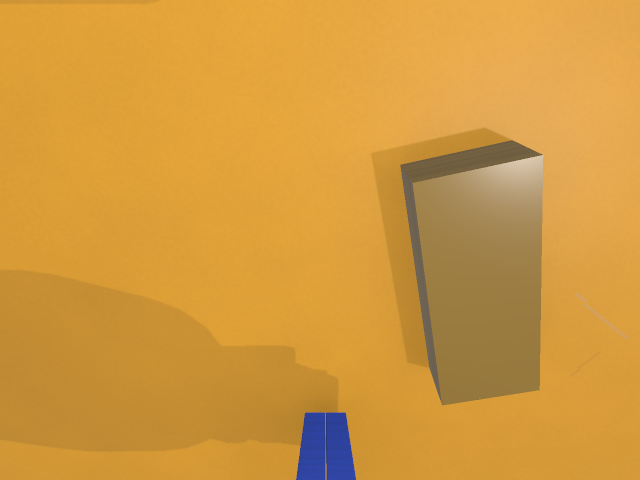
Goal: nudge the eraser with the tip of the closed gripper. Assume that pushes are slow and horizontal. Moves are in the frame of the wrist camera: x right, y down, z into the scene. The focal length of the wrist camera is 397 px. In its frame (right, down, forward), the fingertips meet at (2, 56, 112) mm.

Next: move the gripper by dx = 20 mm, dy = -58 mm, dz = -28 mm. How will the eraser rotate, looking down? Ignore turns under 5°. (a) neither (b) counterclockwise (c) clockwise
c
